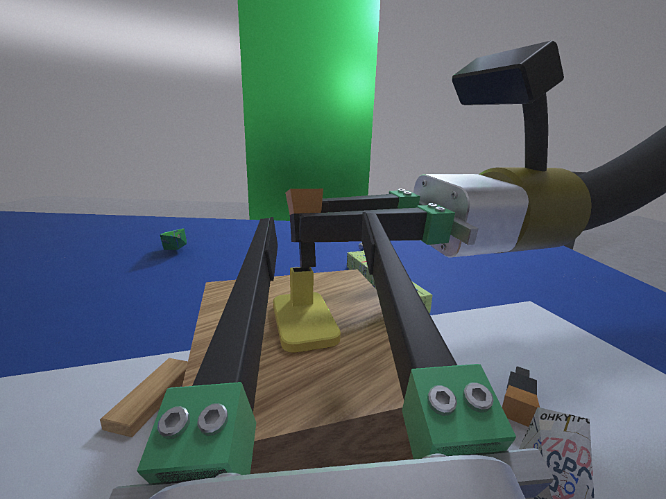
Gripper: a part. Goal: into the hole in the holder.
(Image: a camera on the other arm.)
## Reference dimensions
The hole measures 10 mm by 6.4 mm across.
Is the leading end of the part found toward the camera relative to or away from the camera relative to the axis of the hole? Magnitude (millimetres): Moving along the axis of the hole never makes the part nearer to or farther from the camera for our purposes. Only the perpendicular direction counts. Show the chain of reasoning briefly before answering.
Tip at (308, 267), hole at (301, 269)
Gap along the axis ≈ 1.2 mm
Pushed straight in, it lands at (308, 268)
Its miss has a component of 0.6 px away from the camera
Scale that way ≈ 0.62 px/mm
Offset = 0.6 / 0.62 = 1.0 mm
So: 1.0 mm away
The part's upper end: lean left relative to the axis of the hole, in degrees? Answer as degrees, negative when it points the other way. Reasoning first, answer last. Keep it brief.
Tip at (308, 267)
30 mm back along its center line: (305, 218)
If it were straight, that would be at (308, 219)
The difference has a component of 2.8 px left
At about 1.67 px/mm, that's 2.8 / 1.67 = 1.7 mm
Its upper end leans asin(1.7 / 30) = 3° that way, so its tip points right
So: 3
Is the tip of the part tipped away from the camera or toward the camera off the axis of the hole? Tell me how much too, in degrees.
15 degrees toward
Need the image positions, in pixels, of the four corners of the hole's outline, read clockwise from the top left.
(292, 268), (308, 266), (310, 270), (294, 272)
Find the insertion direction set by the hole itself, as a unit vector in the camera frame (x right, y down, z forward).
[-0.03, 0.95, 0.30]
